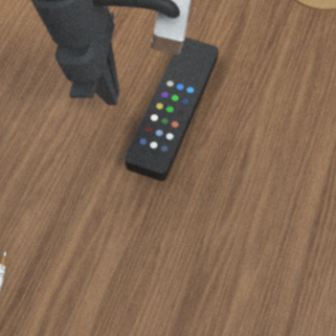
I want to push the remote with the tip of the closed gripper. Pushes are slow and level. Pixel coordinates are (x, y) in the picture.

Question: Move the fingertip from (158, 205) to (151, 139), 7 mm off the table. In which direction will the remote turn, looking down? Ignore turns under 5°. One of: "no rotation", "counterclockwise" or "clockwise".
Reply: clockwise
